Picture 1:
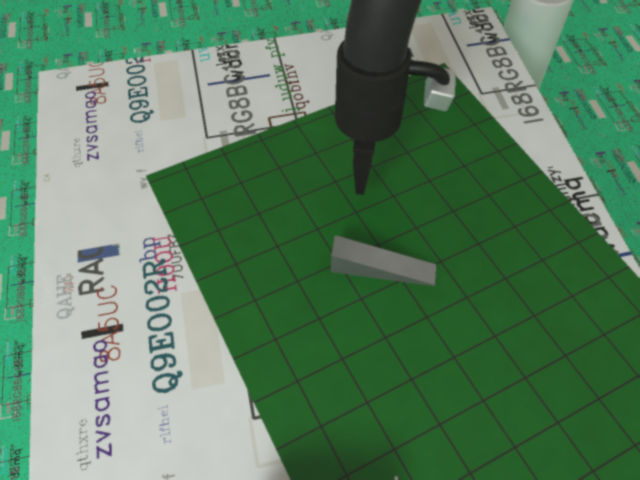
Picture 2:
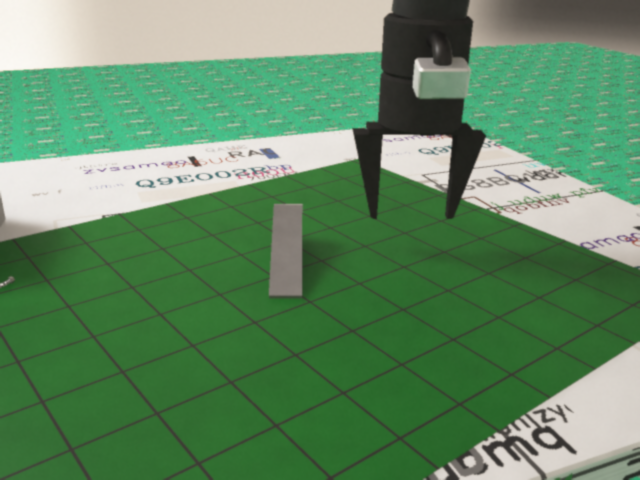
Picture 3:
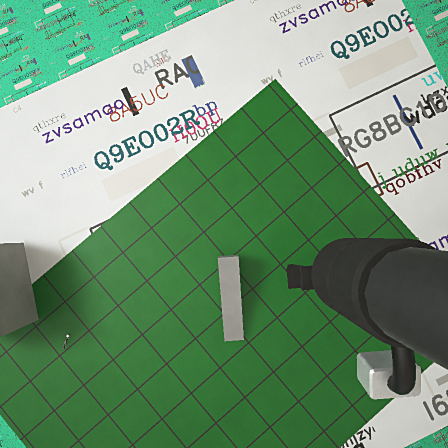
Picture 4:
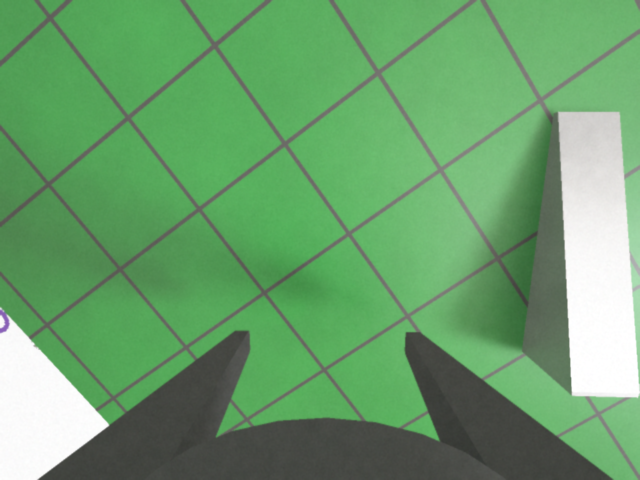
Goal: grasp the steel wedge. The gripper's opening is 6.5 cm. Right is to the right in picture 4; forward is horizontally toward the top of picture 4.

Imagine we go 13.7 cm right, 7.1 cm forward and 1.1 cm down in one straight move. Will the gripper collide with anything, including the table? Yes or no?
No
